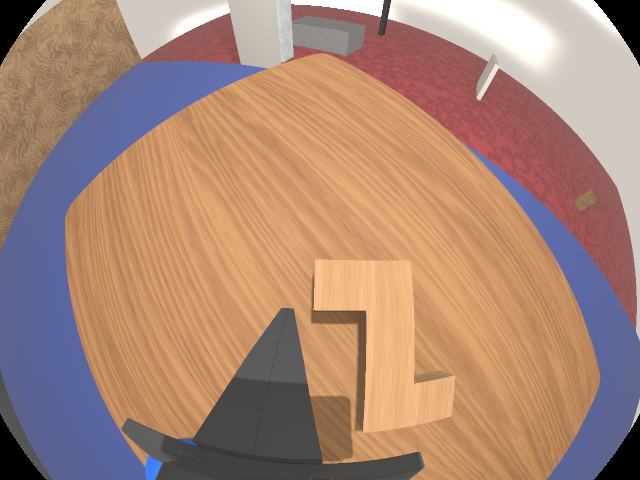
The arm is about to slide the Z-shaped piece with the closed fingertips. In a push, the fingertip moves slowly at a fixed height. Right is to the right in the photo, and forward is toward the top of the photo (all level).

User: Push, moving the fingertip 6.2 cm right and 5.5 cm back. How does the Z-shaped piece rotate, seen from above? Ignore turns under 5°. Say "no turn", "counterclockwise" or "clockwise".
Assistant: counterclockwise
